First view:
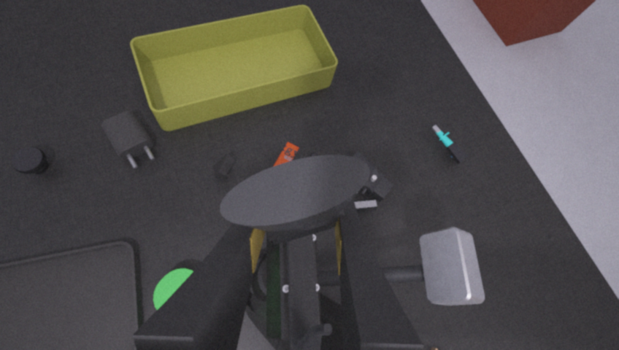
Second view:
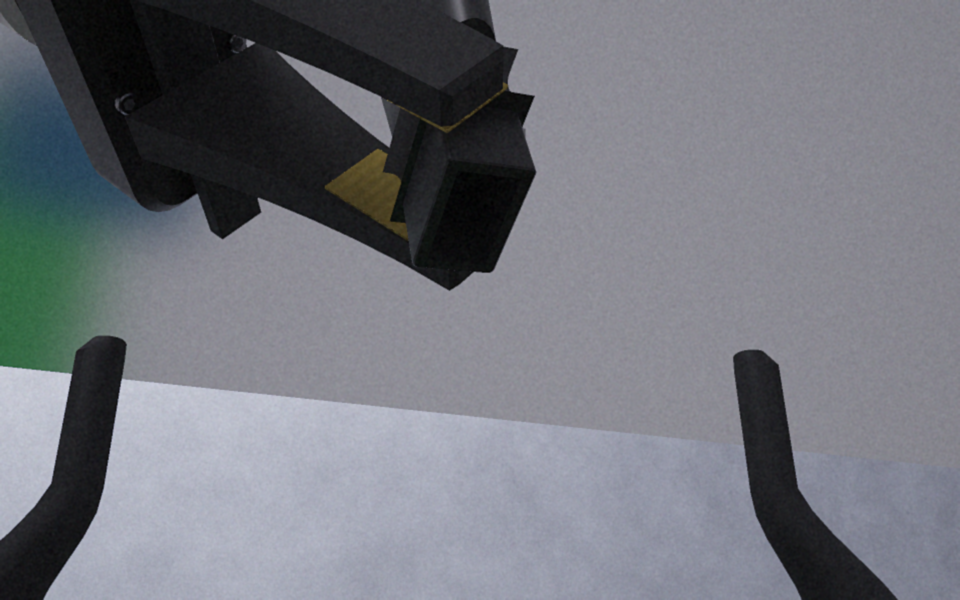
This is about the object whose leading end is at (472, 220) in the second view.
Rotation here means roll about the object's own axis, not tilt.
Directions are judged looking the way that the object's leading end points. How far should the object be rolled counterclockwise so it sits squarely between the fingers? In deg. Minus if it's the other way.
-17.6
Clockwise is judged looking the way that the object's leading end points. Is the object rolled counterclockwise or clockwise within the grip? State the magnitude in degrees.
17.6° counterclockwise
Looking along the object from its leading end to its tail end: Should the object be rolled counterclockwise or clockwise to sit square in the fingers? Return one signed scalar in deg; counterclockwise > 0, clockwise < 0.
17.6
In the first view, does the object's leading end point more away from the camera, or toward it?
away
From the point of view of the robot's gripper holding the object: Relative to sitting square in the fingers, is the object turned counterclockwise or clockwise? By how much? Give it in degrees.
17.6° counterclockwise
